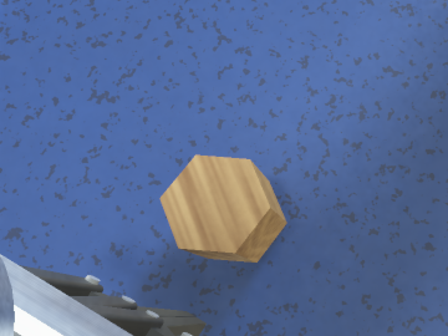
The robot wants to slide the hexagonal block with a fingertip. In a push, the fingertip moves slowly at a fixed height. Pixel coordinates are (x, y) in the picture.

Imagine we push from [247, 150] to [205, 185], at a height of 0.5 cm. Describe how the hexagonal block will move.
It slides, and turns counterclockwise by about 30° (seen from above).
